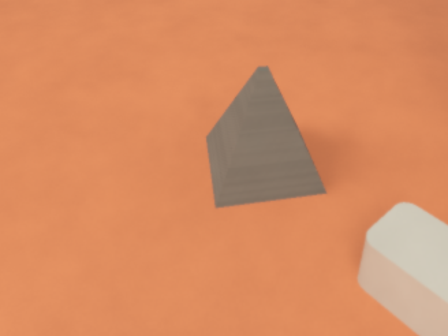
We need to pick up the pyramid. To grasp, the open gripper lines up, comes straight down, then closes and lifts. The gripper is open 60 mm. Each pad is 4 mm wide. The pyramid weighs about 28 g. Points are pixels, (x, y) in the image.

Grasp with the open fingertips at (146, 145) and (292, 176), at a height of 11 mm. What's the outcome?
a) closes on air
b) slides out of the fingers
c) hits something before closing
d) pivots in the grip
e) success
b
